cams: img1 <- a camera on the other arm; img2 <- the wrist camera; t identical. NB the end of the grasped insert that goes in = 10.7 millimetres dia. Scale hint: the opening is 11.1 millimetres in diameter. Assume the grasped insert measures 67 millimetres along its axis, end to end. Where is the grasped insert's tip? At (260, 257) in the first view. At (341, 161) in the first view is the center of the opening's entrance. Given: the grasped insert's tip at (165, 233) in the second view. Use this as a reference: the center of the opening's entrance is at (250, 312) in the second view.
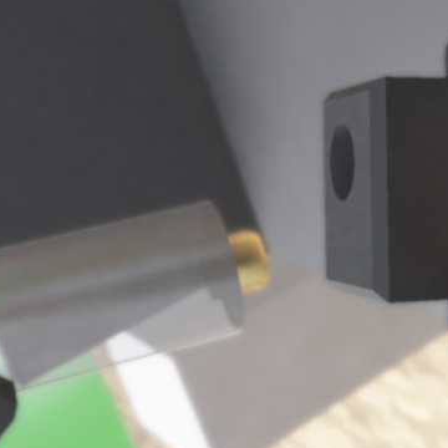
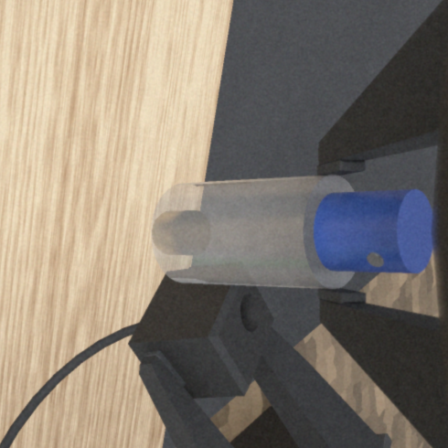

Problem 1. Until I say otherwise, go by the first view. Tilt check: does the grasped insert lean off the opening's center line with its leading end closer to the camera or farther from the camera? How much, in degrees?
1° closer
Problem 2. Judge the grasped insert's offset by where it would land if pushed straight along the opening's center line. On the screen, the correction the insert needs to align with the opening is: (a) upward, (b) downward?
(a) upward
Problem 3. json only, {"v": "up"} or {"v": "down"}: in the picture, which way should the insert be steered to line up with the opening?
{"v": "up"}
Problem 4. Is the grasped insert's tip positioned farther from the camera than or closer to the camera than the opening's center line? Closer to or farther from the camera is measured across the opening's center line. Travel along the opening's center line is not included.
farther
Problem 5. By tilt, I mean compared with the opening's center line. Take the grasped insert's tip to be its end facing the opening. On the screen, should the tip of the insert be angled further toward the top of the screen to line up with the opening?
No
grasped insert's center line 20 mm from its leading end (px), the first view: (149, 285)
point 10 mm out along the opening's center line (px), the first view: (273, 162)
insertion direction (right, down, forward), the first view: [0.94, -0.01, 0.35]
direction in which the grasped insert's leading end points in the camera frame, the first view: [0.92, -0.22, 0.33]
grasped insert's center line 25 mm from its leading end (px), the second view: (246, 232)
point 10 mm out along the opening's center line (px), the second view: (281, 309)
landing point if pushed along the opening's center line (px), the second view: (161, 233)
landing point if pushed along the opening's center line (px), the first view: (267, 257)
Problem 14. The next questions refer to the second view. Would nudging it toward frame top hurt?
Yes
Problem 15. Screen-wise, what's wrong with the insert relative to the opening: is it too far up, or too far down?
It's too far up on the screen.
